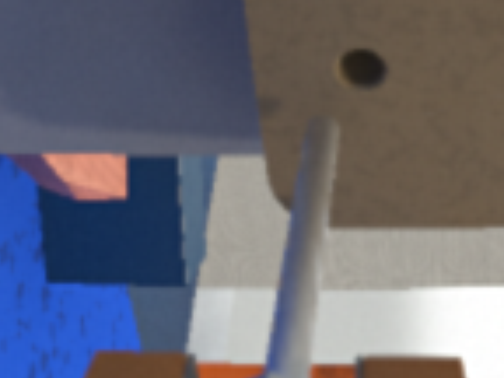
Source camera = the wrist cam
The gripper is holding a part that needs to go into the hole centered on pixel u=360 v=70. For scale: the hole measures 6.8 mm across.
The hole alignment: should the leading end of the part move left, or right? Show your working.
Tip at [322, 129], hole at [360, 70]
Gap along the axis ≈ 3.5 mm
Pushed straight in, it lands at [324, 113]
Its miss has a component of 32.9 px left
Scale that way ≈ 6.88 px/mm
Offset = 32.9 / 6.88 = 4.8 mm
Final answer: Right
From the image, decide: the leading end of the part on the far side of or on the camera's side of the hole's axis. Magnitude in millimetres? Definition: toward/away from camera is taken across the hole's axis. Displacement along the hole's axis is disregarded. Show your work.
Tip at [322, 129], hole at [360, 70]
Gap along the axis ≈ 3.5 mm
Pushed straight in, it lands at [324, 113]
Its miss has a component of 46.3 px away from the camera
Scale that way ≈ 5.31 px/mm
Offset = 46.3 / 5.31 = 8.7 mm
Final answer: Far side, 8.7 mm
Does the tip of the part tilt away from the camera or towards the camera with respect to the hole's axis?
Away
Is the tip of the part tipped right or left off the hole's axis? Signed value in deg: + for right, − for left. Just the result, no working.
+1
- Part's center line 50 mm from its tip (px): [288, 360]
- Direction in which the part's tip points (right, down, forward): [-0.03, -0.42, 0.91]
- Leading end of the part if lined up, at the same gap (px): [359, 85]
